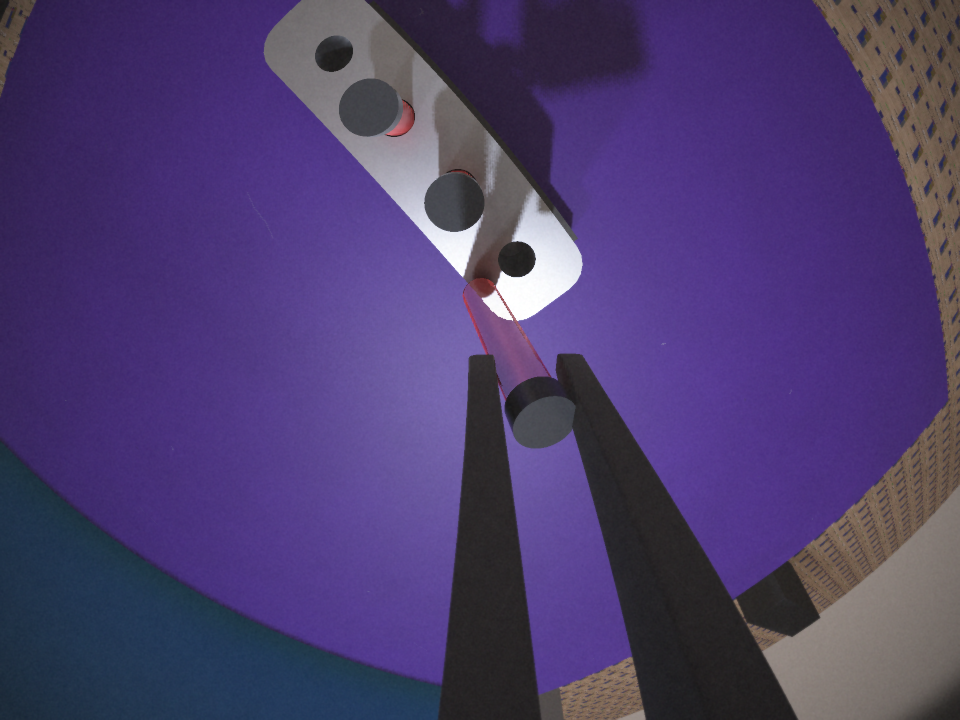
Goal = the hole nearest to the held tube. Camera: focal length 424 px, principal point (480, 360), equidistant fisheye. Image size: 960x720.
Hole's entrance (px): (517, 259)
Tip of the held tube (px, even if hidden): (479, 293)
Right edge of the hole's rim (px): (535, 255)
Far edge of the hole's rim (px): (520, 277)
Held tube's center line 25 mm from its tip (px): (500, 333)
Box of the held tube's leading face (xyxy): [463, 278, 494, 307]
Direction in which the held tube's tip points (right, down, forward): [-0.21, -0.53, 0.82]
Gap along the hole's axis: 3 mm
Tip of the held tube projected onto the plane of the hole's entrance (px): (479, 289)
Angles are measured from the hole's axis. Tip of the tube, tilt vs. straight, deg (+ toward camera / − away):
6°
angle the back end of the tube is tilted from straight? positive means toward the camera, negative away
-6°
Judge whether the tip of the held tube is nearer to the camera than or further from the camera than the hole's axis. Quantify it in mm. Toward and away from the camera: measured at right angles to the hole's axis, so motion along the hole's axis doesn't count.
Further, 7 mm
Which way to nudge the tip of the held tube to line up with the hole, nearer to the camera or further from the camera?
Nearer
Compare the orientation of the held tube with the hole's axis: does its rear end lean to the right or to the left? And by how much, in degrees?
Right, 9°
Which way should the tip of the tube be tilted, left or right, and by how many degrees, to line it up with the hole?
Right, 9 degrees
